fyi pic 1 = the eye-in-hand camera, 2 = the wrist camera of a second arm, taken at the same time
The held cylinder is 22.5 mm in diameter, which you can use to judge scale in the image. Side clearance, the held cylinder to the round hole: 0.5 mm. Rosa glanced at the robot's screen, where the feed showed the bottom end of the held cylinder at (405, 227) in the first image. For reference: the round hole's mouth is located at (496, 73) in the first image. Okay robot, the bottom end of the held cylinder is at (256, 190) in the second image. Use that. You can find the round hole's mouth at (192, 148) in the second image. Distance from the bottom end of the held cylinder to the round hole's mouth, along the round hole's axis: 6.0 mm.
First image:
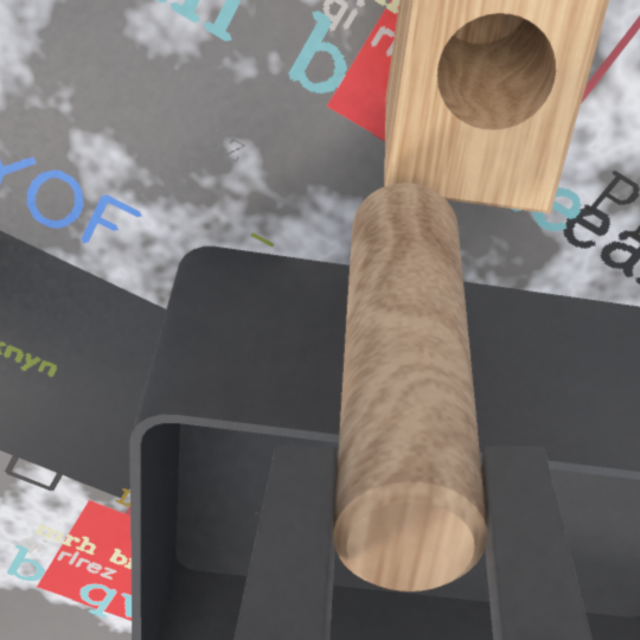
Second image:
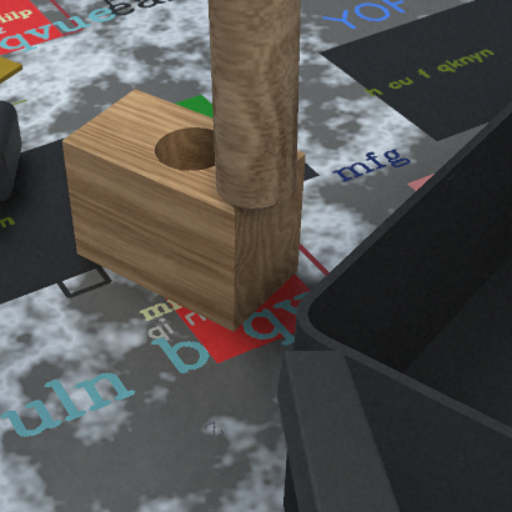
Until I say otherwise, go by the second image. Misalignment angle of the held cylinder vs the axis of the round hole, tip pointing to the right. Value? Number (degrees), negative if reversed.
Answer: 2
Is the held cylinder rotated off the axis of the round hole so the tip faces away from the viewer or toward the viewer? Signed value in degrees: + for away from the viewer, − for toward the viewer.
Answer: -1
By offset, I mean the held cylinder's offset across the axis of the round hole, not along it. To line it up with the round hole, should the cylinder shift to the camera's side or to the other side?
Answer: the other side
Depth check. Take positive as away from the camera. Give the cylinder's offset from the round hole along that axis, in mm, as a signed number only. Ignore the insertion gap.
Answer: -30
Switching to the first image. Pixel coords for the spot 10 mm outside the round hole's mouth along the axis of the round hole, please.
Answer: (500, 95)
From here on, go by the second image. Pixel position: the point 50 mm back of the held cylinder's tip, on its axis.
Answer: (254, 25)
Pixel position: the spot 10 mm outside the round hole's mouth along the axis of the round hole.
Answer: (191, 120)
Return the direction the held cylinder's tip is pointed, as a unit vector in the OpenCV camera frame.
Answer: [0.11, 0.71, 0.70]
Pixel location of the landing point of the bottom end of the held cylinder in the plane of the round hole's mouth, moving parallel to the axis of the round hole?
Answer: (255, 207)
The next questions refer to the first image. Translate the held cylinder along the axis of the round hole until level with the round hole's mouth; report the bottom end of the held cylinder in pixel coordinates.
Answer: (404, 212)
